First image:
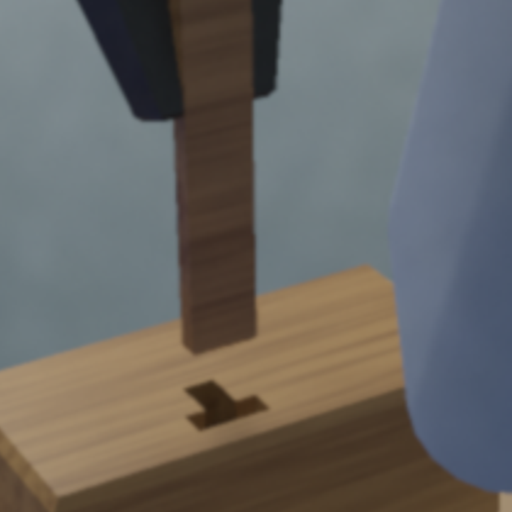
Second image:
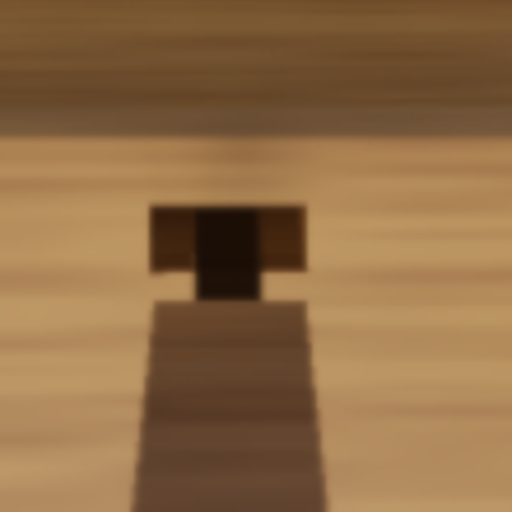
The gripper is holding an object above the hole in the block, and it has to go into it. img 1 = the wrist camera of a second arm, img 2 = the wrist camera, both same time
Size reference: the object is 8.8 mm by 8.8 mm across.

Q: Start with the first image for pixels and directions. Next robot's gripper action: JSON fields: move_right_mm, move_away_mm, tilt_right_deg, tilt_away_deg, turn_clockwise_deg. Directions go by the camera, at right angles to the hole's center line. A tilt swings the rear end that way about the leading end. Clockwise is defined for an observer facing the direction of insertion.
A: {"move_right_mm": 0.6, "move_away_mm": -1.4, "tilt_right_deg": -1, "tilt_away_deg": 0, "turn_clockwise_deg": 0}
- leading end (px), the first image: (208, 334)
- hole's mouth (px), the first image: (216, 401)
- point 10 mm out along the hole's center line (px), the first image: (213, 332)
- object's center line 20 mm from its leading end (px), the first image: (203, 187)
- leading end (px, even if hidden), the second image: (229, 377)
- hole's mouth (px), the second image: (228, 289)
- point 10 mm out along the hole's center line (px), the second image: (230, 356)
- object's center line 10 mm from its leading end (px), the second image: (229, 459)
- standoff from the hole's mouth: 9.0 mm
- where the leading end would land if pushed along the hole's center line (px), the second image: (228, 314)
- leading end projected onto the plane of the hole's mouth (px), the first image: (211, 396)
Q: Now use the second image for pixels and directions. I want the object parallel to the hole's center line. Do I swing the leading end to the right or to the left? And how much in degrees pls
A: 1° left
